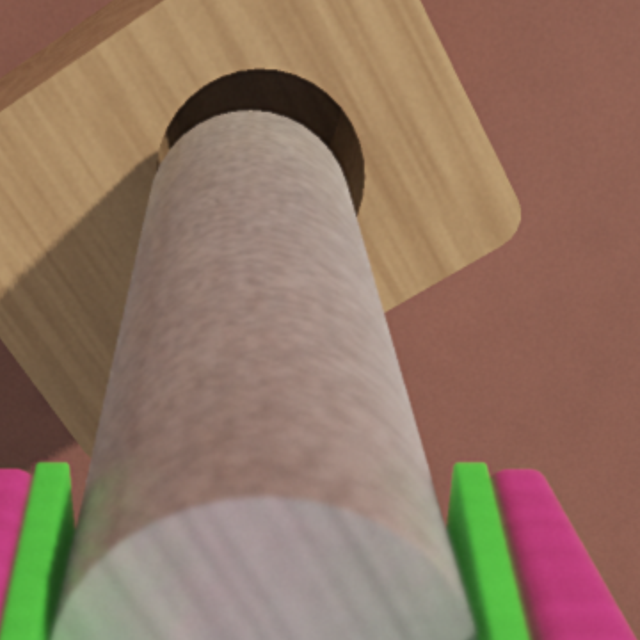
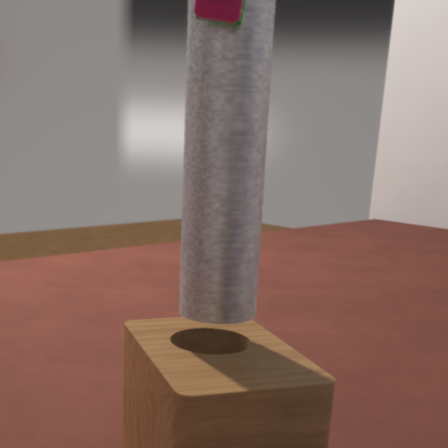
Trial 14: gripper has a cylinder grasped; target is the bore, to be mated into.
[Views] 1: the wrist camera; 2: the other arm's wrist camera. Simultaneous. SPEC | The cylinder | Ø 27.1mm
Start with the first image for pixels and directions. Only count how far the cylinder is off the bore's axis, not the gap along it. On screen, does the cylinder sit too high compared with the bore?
No
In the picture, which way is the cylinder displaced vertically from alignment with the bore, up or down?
Down
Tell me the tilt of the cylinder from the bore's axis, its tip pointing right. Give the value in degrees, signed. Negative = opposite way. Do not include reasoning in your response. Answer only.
0
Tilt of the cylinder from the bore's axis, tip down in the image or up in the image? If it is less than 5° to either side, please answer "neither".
neither
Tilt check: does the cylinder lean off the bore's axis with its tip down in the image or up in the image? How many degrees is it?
1° down
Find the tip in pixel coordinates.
(249, 217)
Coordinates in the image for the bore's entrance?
(260, 180)
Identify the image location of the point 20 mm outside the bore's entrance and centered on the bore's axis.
(261, 220)
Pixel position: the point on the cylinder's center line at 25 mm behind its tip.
(251, 273)
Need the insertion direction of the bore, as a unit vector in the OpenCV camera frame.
[0.00, -0.54, 0.84]
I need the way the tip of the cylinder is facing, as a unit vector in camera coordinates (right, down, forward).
[-0.01, -0.53, 0.85]
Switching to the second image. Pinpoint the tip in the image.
(217, 312)
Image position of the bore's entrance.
(210, 340)
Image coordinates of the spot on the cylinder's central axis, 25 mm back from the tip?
(220, 243)
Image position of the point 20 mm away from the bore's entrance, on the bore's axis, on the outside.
(213, 286)
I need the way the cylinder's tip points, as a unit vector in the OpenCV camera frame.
[-0.02, 0.97, 0.25]
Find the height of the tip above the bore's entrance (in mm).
11.0
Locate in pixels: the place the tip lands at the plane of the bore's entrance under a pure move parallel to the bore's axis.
(215, 342)
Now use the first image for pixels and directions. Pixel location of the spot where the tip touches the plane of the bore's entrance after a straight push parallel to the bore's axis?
(249, 195)
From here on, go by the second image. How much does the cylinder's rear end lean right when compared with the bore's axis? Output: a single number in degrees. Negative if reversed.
-1
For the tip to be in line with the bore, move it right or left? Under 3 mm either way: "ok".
ok
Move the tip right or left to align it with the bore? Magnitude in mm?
1.8 mm left
